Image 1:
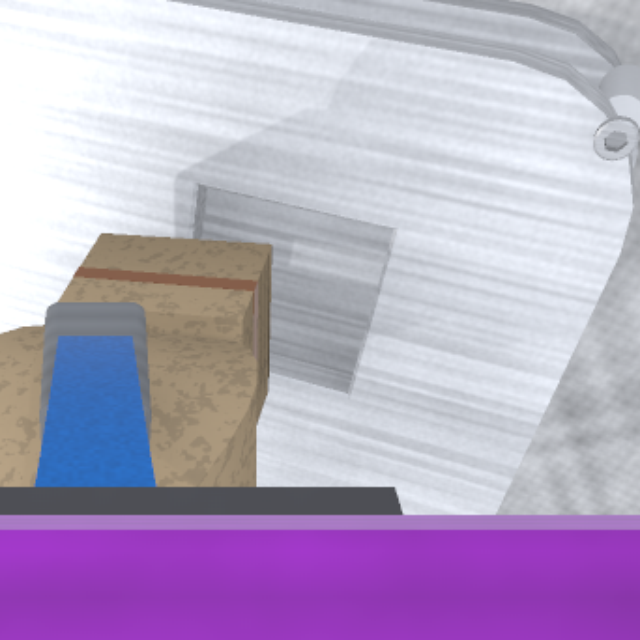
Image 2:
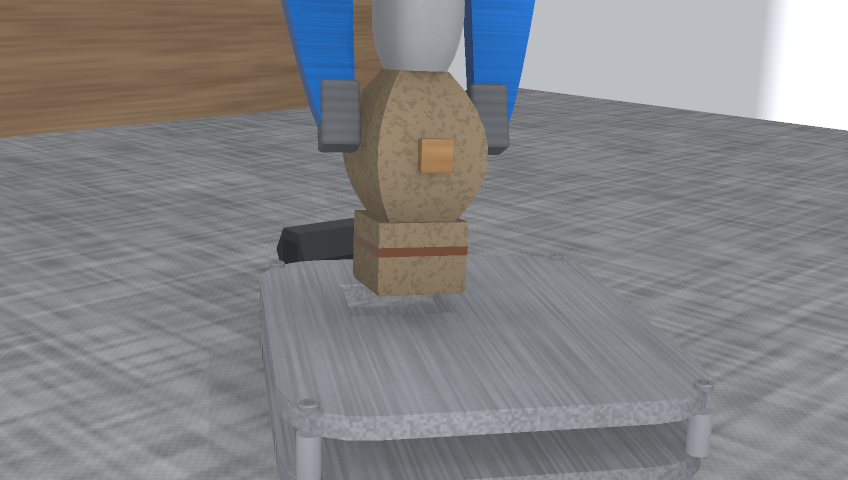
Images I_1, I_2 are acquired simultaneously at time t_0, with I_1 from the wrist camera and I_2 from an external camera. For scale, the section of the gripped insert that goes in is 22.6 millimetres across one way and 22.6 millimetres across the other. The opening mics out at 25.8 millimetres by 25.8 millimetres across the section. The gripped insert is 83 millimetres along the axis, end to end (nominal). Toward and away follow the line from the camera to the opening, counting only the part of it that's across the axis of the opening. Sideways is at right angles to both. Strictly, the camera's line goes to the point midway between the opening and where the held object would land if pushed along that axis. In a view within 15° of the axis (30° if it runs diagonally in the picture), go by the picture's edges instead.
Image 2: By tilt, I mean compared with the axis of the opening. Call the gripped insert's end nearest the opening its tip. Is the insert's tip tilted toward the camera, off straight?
Yes.
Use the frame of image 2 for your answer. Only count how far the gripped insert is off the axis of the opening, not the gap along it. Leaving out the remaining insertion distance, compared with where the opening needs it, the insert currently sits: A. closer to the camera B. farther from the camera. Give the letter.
A
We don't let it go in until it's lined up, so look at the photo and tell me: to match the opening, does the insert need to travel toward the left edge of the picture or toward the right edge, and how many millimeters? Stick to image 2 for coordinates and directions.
Toward the left edge, 3.1 mm
